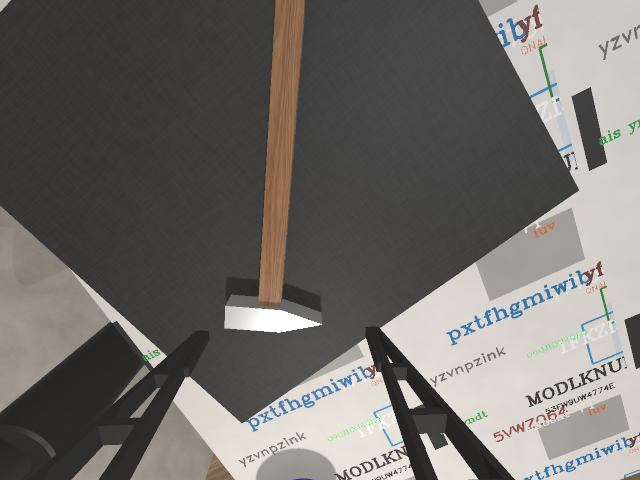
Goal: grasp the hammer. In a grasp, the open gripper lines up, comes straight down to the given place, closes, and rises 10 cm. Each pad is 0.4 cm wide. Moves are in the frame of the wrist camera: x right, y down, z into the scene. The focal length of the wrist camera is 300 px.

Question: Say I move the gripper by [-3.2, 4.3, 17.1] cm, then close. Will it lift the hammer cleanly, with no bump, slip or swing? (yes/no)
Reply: no

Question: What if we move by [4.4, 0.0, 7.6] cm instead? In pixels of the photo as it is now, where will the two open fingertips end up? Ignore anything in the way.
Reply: [318, 298] and [414, 296]

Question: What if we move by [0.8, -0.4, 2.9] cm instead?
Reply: [246, 309] and [371, 306]

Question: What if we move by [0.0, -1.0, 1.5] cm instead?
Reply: [221, 302] and [360, 299]

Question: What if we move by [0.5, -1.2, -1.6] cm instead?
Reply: [207, 316] and [386, 312]

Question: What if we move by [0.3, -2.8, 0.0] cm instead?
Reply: [217, 266] and [372, 263]

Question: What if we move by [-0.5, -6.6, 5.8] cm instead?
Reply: [237, 195] and [343, 194]

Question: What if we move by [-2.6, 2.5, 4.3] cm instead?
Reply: [191, 356] and [307, 352]

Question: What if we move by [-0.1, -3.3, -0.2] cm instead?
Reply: [205, 254] and [363, 252]
